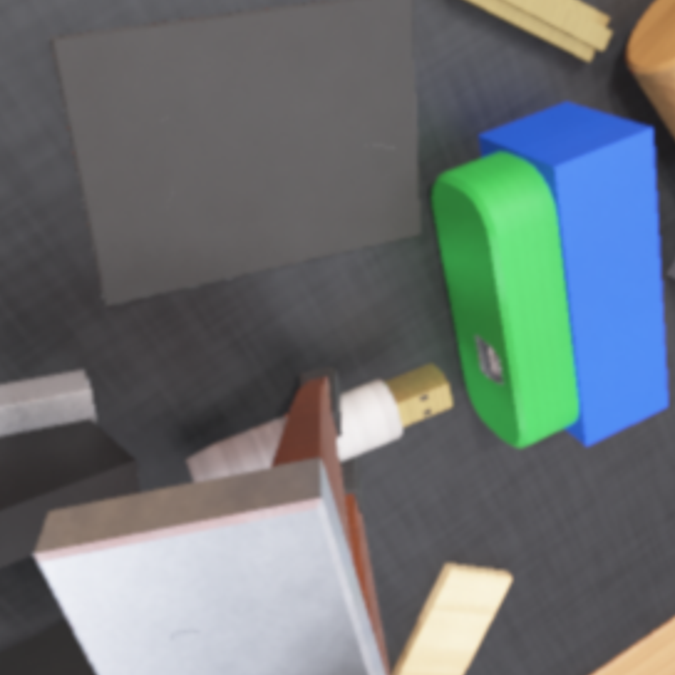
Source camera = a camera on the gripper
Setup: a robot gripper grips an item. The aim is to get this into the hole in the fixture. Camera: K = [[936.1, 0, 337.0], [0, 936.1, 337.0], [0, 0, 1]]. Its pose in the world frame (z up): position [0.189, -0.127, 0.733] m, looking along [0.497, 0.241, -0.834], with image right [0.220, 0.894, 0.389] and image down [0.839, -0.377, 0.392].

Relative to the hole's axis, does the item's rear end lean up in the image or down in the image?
up
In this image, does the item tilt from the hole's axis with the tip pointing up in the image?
no
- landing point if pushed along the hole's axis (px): (486, 367)
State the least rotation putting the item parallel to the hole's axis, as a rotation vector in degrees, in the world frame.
[-4, 0, 0]
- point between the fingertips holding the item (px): (330, 419)
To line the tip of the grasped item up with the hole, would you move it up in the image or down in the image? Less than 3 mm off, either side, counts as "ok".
ok
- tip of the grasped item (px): (443, 386)
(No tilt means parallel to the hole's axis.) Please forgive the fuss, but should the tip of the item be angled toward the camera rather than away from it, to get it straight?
No
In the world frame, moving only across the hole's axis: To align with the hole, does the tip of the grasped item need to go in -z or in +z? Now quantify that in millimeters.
2 mm +z
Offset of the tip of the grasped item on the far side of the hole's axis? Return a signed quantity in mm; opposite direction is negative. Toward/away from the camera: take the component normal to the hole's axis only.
3
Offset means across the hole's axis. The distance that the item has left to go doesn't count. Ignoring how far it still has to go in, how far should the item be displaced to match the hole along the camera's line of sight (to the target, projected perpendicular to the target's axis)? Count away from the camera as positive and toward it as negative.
-3 mm
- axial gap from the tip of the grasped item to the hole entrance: 10 mm
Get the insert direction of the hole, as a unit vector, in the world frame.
[0.00, 1.00, 0.00]
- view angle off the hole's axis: 68°
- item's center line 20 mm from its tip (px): (354, 422)
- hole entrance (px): (489, 361)
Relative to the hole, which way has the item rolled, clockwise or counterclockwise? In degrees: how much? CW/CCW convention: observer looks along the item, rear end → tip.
Can't tell exactly from this view: probably between 4° clockwise and 27° counterclockwise. A closer look or another angle would help.
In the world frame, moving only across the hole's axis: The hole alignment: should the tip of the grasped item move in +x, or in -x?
-x
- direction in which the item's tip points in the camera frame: [0.92, -0.35, 0.18]
